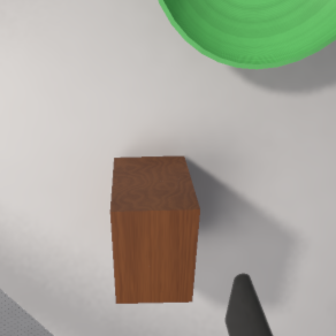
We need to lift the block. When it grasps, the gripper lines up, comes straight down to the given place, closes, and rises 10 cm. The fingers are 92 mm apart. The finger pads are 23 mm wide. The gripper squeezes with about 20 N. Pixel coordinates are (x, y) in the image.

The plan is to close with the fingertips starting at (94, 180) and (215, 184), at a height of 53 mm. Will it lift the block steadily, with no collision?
Yes
